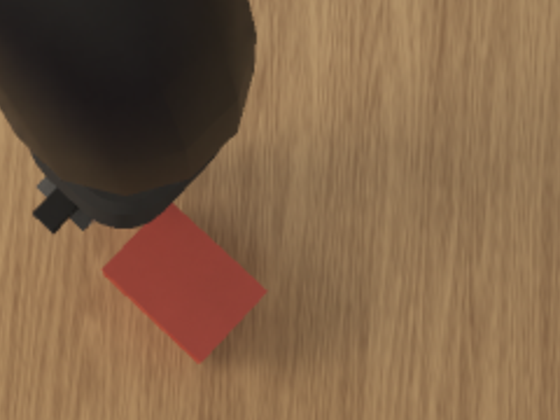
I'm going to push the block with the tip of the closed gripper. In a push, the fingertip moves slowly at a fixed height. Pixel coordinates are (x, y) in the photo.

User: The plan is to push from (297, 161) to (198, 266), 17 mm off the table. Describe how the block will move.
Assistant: It slides along with almost no turn.
